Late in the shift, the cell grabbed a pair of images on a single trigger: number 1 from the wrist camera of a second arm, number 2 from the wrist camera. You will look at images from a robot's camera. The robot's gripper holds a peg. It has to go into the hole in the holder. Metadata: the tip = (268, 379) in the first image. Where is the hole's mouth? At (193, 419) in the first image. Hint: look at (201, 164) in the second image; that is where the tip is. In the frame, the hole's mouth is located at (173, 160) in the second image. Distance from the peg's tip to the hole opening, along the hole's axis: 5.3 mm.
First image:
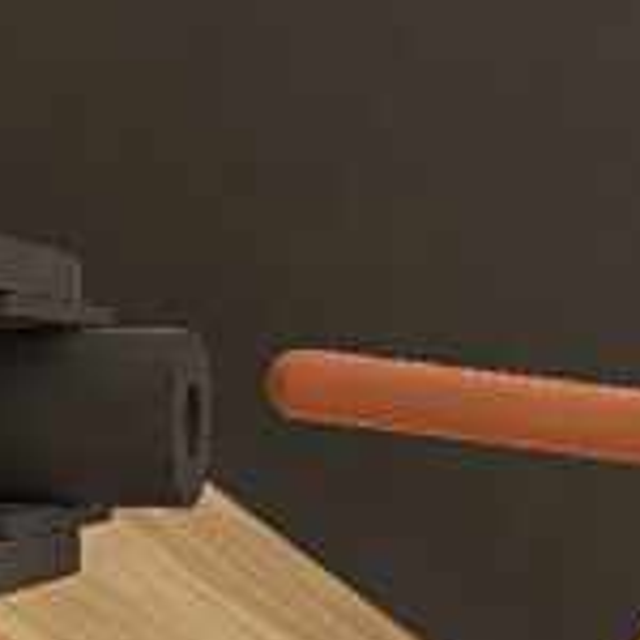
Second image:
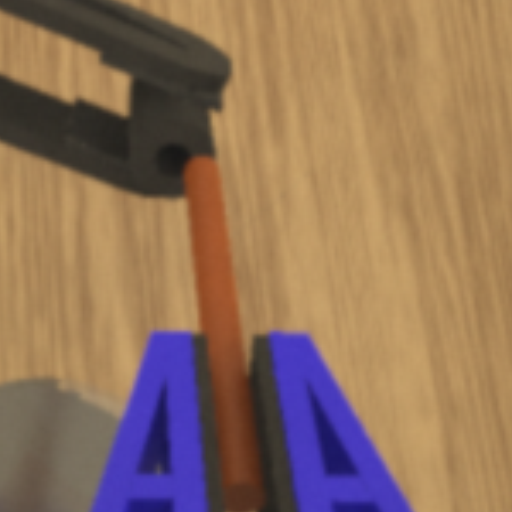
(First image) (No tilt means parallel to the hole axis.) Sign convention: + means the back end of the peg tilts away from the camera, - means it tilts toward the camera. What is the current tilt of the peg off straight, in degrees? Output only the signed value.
+3
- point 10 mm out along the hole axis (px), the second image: (175, 189)
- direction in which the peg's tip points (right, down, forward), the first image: [-0.98, -0.13, 0.12]
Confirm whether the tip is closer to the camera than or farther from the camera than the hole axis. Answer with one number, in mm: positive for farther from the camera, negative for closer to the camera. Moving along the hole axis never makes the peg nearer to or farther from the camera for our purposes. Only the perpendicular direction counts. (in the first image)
3
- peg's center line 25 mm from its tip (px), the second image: (213, 266)
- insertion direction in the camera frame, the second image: [0.02, -0.46, 0.89]
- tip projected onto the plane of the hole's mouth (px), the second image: (199, 149)
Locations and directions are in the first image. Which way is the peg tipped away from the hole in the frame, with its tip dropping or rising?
rising
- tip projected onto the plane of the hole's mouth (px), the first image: (202, 378)
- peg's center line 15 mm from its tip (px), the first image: (461, 403)
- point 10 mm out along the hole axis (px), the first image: (322, 421)
